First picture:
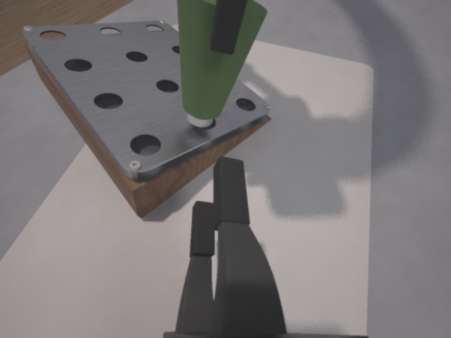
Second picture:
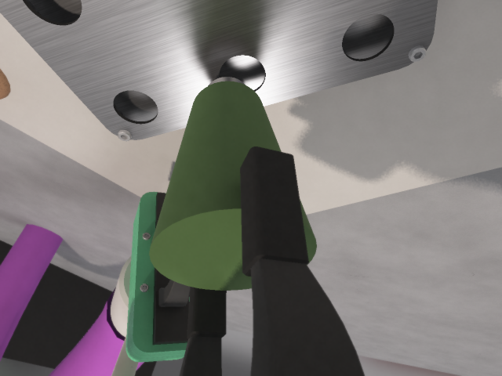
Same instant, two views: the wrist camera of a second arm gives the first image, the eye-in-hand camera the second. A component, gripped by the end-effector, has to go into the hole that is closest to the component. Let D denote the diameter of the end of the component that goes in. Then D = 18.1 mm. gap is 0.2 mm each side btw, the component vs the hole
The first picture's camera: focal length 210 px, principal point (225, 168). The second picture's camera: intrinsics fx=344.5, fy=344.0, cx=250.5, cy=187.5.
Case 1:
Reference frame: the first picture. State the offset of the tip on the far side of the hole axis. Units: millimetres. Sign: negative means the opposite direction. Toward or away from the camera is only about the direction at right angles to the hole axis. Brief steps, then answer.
The first picture: tip at (199, 119), hole at (204, 121)
The second picture: tip at (227, 95), hole at (242, 76)
Let g be the gap along the axis, d the offset away from the first picture's camera, and s the offset to the right in the first picture
s ≈ -3.4 mm
In the first picture it looks 0.5 mm out along the axis: 0.77 g + 0.64 d + 0.01 s = 0.5
In the second picture it looks 7.2 mm out along the axis: 0.59 g - 0.71 d + 0.4 s = 7.2
Solving: g = 6.3 mm, d = -6.8 mm
So: -6.8
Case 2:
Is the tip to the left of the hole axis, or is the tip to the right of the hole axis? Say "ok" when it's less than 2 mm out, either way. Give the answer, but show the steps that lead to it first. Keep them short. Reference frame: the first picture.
Tip at (199, 119), hole at (204, 121)
Gap along the axis ≈ 6.4 mm
Pushed straight in, it lands at (198, 126)
Its miss has a component of 4.7 px left
Scale that way ≈ 1.36 px/mm
Offset = 4.7 / 1.36 = 3.5 mm
So: Left
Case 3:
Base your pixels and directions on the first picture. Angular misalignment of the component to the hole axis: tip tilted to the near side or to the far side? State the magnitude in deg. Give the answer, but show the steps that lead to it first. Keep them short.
If it were straight, the component would be seen about 51° from end-on
It's seen about 54° from end-on
Its rear end leans 54 - 51 = 3° to the far side, so its tip points to the near side
So: 3° to the near side
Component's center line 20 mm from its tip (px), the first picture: (204, 93)
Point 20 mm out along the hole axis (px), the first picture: (208, 98)
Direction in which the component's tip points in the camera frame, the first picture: [-0.25, 0.64, 0.73]
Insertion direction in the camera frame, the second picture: [-0.04, -0.81, 0.59]
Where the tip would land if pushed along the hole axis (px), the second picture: (227, 85)
